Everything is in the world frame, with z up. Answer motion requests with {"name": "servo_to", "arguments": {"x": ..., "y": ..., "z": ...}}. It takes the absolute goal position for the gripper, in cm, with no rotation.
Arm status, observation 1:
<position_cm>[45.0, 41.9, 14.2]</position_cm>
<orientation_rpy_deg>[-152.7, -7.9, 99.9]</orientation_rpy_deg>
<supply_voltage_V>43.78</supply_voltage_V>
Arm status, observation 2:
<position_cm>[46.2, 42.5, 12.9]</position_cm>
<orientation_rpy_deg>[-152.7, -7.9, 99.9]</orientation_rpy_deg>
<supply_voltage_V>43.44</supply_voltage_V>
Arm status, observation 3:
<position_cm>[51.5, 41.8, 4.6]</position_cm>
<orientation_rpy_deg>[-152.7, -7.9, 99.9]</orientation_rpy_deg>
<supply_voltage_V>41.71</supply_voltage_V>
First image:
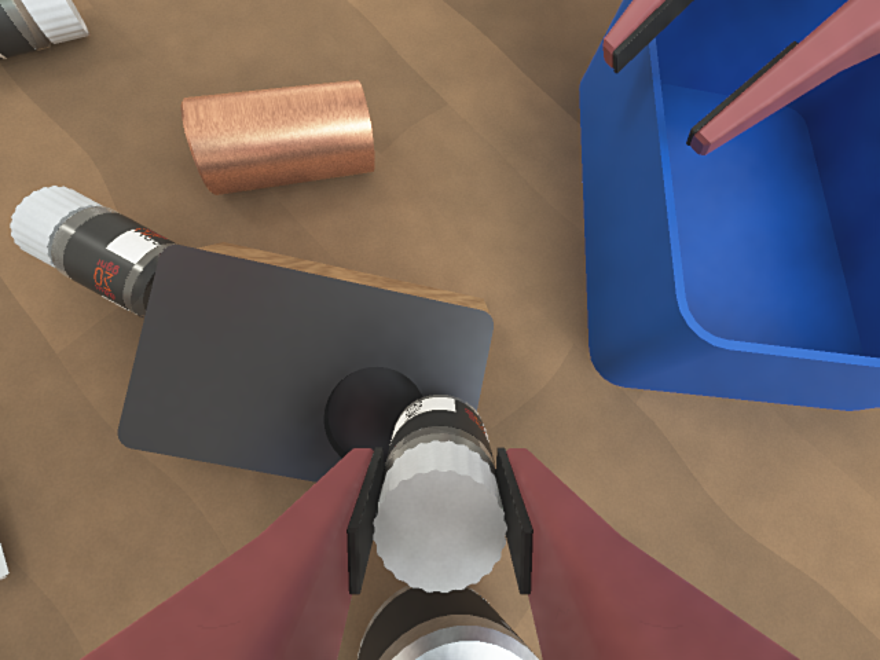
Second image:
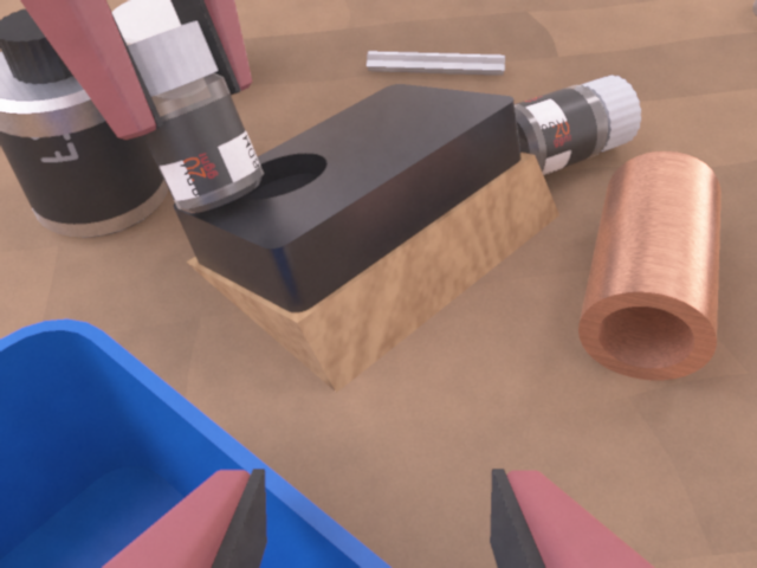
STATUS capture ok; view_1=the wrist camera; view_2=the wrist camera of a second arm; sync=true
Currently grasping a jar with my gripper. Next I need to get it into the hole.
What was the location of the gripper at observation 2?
[46.2, 42.5, 12.9]

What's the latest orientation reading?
[-152.7, -7.9, 99.9]
